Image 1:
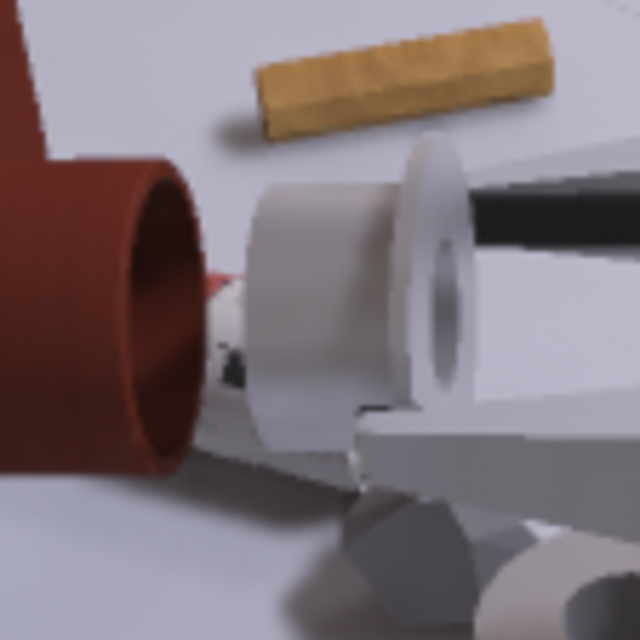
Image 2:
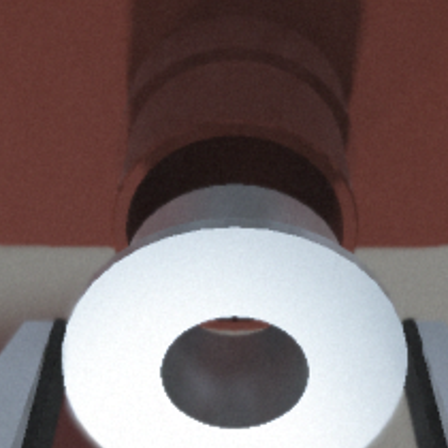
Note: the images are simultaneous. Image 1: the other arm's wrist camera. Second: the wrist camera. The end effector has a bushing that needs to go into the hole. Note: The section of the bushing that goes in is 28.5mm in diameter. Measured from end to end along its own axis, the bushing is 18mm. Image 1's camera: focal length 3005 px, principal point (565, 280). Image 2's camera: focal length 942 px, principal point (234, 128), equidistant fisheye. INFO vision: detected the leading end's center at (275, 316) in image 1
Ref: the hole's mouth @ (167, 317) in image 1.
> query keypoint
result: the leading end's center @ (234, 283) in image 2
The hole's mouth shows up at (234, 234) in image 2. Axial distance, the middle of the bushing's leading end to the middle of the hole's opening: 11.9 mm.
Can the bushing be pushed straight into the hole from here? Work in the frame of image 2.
Yes. It's lined up and straight, so guide it straight in.

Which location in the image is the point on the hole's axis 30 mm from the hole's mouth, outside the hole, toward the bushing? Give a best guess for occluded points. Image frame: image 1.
(443, 316)

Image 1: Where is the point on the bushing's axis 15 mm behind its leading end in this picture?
(414, 317)

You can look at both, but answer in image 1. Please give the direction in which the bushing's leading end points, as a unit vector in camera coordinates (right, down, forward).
[-0.99, 0.00, 0.15]

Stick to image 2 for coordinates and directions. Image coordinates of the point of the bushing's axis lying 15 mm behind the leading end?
(234, 357)

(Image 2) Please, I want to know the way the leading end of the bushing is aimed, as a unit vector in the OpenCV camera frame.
[0.00, -0.42, 0.91]

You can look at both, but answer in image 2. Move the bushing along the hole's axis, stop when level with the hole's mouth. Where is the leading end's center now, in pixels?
(235, 234)

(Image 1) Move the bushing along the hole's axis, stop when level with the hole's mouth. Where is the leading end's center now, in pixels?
(167, 317)

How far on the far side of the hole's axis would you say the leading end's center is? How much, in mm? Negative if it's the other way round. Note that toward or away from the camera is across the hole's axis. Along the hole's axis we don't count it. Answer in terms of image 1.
-0.1

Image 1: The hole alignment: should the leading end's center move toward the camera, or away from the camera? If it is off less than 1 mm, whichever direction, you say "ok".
ok
